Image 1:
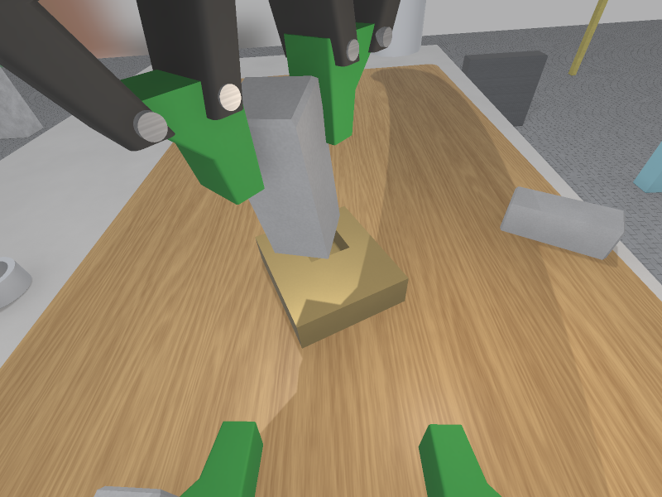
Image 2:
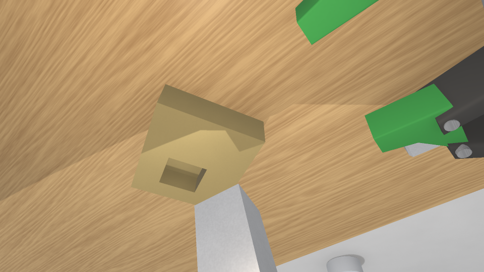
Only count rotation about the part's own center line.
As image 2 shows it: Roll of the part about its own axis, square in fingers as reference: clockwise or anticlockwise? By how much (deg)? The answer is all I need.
anticlockwise, 27°
